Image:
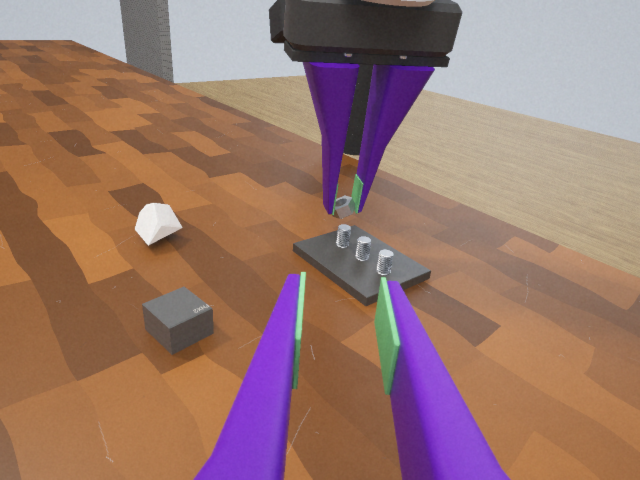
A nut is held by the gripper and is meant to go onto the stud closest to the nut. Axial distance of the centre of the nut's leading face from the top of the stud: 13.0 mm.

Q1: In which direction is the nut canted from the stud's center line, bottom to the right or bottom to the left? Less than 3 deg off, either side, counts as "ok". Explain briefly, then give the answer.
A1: Bottom at (344, 212)
10 mm back along its center line: (339, 200)
If it were straight, that would be at (346, 199)
The difference has a component of 6.2 px to the left
At about 1.39 px/mm, that's 6.2 / 1.39 = 4.5 mm
Its upper end leans asin(4.5 / 10) = 27° that way, so its bottom points to the right
=> Right

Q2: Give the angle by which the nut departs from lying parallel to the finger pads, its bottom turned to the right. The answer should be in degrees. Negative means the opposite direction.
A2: 27

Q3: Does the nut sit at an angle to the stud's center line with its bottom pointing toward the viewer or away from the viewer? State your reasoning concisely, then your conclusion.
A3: Bottom at (344, 212)
10 mm back along its center line: (339, 200)
If it were straight, that would be at (346, 199)
The difference has a component of 0.5 px toward the viewer
At about 0.55 px/mm, that's 0.5 / 0.55 = 0.9 mm
Its upper end leans asin(0.9 / 10) = 5° that way, so its bottom points away from the viewer
=> Away

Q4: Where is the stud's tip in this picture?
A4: (344, 227)

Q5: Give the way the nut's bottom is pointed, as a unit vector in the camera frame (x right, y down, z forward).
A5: [0.38, 0.78, 0.49]

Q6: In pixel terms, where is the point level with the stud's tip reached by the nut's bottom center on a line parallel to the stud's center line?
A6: (342, 228)
